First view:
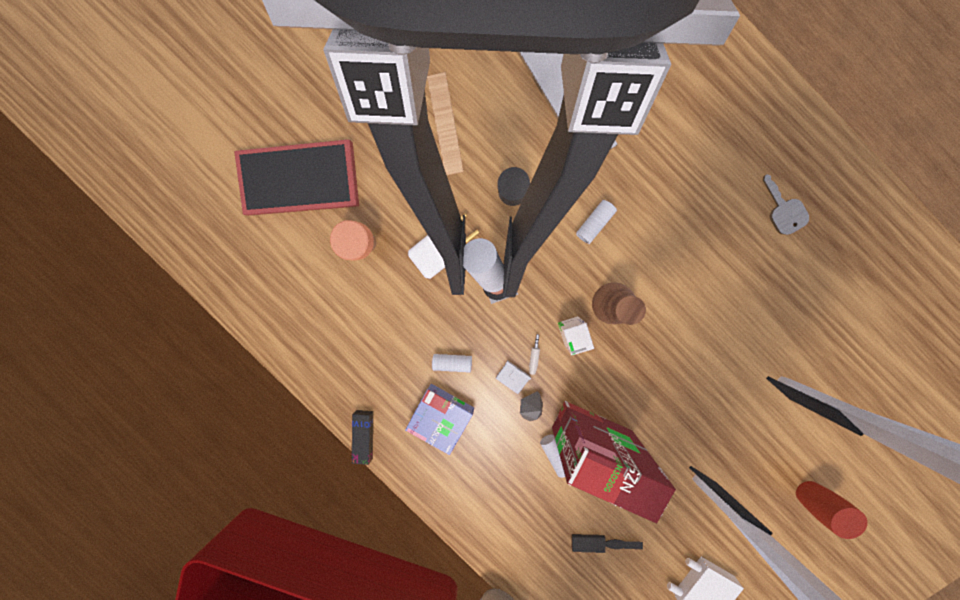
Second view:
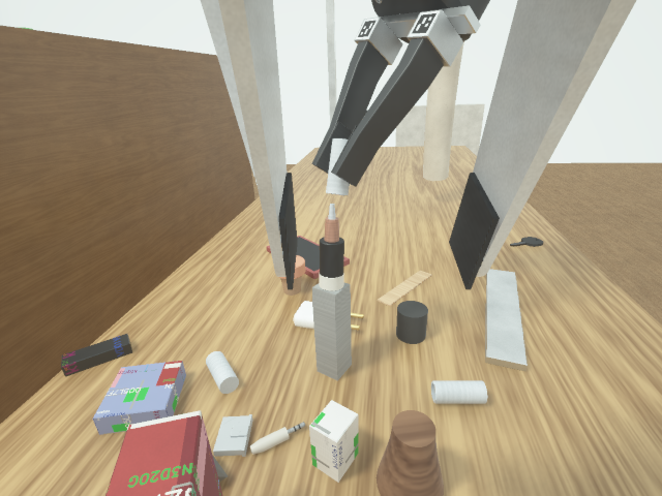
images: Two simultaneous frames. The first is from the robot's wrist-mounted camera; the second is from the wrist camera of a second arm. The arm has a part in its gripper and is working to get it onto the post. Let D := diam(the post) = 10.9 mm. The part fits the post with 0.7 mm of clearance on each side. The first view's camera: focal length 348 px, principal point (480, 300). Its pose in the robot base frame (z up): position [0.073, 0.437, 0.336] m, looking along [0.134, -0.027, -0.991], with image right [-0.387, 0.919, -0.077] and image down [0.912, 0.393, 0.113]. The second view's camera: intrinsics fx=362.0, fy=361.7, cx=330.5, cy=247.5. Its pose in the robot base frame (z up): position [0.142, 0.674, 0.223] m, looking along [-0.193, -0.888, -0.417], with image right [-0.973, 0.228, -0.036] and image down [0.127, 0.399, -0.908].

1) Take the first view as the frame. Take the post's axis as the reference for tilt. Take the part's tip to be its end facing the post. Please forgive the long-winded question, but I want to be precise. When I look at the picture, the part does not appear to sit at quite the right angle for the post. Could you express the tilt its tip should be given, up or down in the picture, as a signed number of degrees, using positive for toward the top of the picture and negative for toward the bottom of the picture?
+13°
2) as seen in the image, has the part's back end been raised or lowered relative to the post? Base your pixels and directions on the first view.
it's been raised.
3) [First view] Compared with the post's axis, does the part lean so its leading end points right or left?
Right
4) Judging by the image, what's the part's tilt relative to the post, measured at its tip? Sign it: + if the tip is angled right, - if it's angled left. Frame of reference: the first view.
6°
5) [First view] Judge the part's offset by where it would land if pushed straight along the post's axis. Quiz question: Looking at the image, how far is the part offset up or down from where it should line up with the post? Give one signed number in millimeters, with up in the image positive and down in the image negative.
+4.1 mm
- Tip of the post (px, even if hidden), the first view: (494, 285)
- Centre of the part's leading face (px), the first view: (493, 277)
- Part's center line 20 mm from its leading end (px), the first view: (486, 267)
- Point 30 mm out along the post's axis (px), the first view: (490, 285)
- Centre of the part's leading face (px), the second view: (336, 194)
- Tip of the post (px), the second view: (332, 203)
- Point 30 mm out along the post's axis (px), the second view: (332, 160)
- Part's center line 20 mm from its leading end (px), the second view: (340, 165)
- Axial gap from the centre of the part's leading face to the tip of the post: 6.0 mm
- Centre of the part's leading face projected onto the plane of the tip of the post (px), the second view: (336, 203)
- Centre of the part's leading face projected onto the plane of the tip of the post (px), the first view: (494, 278)
